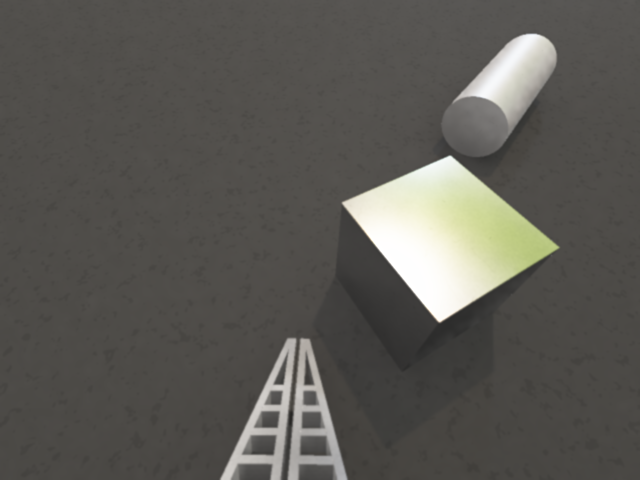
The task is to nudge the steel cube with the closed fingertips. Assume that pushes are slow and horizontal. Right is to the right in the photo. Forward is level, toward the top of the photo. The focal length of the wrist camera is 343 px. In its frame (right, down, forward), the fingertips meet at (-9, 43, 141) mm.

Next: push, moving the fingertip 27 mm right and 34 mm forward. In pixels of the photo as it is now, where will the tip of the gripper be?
(358, 273)

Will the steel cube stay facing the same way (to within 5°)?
No.

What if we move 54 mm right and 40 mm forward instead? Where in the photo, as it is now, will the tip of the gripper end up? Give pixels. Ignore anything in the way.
(413, 262)
